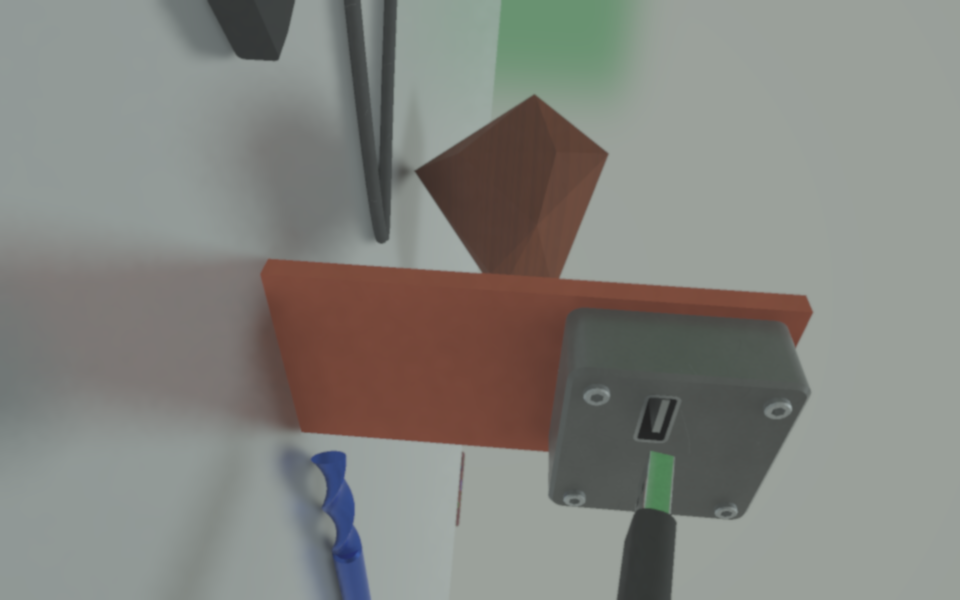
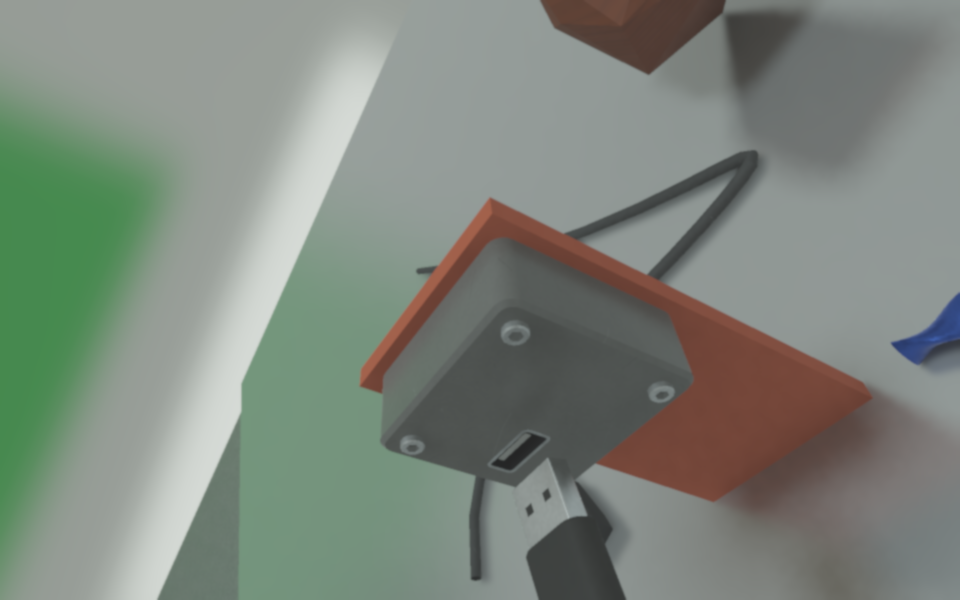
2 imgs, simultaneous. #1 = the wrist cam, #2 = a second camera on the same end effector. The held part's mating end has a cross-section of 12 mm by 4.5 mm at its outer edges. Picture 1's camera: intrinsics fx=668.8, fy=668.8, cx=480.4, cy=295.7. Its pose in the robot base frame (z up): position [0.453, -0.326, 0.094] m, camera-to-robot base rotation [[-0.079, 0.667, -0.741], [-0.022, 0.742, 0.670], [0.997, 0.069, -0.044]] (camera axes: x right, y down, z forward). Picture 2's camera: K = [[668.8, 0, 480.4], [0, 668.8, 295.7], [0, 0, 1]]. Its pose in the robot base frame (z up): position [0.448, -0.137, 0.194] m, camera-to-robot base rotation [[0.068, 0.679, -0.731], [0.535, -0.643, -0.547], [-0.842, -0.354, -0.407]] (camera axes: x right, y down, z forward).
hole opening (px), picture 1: [656, 419]
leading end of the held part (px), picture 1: [655, 470]
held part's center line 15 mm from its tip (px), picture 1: [648, 546]
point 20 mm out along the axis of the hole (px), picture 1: [670, 517]
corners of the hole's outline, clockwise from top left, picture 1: [648, 396], [678, 398], [663, 441], [636, 438]
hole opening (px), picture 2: [518, 451]
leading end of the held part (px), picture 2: [538, 475]
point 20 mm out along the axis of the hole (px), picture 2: [530, 548]
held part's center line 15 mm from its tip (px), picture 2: [564, 553]
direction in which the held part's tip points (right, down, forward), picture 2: [-0.25, -0.71, 0.66]
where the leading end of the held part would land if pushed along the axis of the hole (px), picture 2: [532, 439]
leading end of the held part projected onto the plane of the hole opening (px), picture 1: [651, 435]
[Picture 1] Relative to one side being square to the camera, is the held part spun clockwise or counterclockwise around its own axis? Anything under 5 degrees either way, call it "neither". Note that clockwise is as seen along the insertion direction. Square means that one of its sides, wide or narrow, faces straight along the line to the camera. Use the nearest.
clockwise
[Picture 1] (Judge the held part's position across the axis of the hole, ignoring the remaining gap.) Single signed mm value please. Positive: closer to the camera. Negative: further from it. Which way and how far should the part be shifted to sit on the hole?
4.6
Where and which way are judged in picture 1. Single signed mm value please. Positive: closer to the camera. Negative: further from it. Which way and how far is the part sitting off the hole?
-4.6
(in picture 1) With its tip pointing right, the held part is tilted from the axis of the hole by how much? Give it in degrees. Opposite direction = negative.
+11
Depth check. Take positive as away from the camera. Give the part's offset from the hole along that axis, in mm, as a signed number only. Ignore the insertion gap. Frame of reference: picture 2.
-3.6
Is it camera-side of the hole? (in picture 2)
Yes.
